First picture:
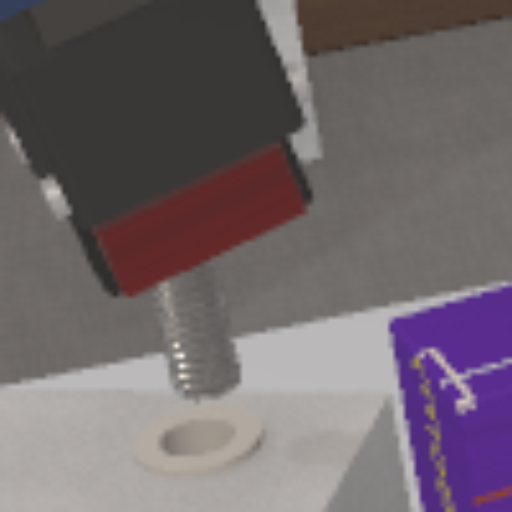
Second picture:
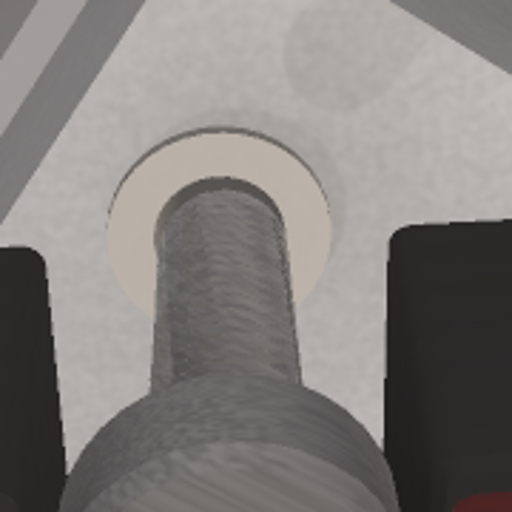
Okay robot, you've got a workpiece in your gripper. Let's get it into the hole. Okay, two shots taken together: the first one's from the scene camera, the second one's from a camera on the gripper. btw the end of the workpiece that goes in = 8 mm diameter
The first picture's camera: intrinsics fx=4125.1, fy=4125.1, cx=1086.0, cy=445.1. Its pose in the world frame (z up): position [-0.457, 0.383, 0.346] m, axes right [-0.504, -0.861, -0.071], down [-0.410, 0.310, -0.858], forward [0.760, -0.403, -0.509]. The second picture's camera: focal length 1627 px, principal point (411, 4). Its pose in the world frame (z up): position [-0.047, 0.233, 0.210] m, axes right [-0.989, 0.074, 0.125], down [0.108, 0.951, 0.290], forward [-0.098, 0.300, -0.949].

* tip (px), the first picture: (207, 384)
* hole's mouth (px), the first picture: (197, 437)
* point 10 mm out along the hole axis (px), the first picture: (181, 362)
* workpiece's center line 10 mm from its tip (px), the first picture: (191, 308)
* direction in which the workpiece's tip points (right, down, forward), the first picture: [0.07, 0.86, 0.51]
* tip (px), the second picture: (223, 246)
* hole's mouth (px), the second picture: (220, 237)
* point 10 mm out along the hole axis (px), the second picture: (222, 307)
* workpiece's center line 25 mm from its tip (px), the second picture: (228, 474)
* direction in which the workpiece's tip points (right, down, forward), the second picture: [-0.12, -0.29, 0.95]
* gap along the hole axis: 6.4 mm
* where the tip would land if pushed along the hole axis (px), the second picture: (221, 204)
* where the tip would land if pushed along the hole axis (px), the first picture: (217, 432)
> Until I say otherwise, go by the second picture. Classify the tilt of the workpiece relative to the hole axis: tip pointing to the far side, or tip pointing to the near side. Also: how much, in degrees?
0 degrees
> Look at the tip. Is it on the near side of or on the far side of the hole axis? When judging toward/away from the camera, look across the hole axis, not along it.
near side
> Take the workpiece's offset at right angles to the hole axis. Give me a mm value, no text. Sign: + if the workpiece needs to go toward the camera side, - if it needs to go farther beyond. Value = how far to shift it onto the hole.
-2.3
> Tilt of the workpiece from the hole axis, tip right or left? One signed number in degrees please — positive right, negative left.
0
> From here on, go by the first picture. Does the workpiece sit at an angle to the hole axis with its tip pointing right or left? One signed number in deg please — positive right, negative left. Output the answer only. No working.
0
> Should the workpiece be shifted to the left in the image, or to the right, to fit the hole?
It should be shifted to the left.
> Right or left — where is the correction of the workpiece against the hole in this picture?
Left
